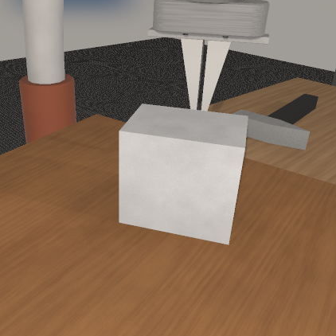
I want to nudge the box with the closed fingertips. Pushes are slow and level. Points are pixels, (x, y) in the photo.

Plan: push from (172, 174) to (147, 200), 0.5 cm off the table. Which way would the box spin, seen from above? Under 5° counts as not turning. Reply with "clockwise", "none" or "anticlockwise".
anticlockwise
